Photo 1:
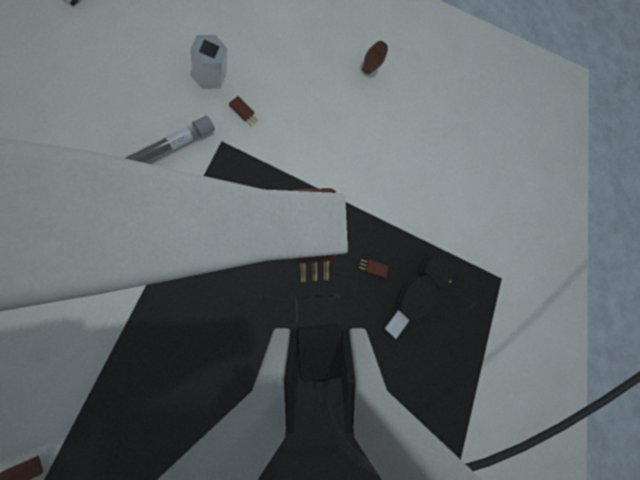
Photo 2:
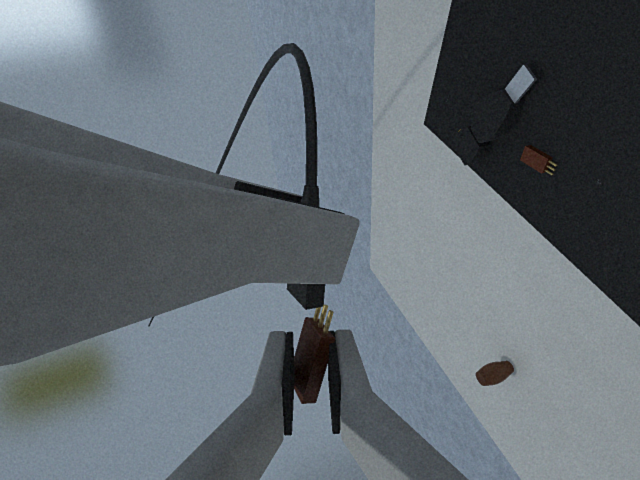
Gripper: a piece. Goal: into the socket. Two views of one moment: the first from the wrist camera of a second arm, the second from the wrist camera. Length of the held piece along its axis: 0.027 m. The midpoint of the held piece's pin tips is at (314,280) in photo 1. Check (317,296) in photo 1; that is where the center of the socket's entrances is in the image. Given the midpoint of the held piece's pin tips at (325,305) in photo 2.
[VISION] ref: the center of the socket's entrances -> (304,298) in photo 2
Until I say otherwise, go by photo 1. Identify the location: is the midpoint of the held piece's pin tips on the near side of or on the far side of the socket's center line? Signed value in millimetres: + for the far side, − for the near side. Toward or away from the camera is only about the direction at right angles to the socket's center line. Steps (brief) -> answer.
Photo 1: tip at (314,280), socket at (317,296)
Photo 2: tip at (325,305), socket at (304,298)
Let g be the gap along the axis, d the offset away from photo 1's camera, and s the offset to the right in photo 1
s ≈ -0.7 mm
In photo 1 it looks 4.9 mm out along the axis: 0.97 g + 0.25 d = 4.9
In photo 2 it looks 6.1 mm across the axis (right is positive): 0.83 d - 0.56 s = 6.1
Solving: g = 3.3 mm, d = 6.9 mm
Answer: 6.9
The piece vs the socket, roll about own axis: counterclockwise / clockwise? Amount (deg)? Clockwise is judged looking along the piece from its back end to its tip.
counterclockwise, 4°
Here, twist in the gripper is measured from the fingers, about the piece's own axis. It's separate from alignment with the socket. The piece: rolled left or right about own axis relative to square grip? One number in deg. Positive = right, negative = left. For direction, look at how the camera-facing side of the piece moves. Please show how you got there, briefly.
Across its tip, its midline runs from (301,281) to (328,278)
Square in the fingers, that would run from (303,283) to (325,276)
So it's rolled about 22° left
Answer: -22
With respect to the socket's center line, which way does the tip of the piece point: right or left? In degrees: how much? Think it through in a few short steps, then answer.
Tip at (314,280)
20 mm back along its center line: (314,215)
If it were straight, that would be at (312,213)
The difference has a component of 1.9 px right
At about 3.46 px/mm, that's 1.9 / 3.46 = 0.5 mm
Its back end leans asin(0.5 / 20) = 1° that way, so its tip points left
Answer: left, 1°
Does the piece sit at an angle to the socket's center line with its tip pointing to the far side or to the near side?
far side
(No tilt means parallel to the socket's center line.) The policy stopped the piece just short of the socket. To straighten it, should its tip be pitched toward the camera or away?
Its tip should be pitched toward the camera.
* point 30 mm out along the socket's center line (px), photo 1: (313,189)
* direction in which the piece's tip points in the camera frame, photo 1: [0.01, 0.95, 0.30]
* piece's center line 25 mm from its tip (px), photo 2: (303,384)
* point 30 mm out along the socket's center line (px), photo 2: (298,392)
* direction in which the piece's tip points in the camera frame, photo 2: [0.26, -0.95, -0.19]
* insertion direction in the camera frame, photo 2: [0.07, -0.95, -0.29]
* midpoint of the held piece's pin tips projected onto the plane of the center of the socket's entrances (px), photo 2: (326,294)
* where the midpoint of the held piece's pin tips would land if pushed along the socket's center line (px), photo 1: (315,290)
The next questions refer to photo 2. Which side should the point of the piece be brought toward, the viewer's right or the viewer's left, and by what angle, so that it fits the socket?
The viewer's left, 11°
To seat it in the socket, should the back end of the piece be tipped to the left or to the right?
right
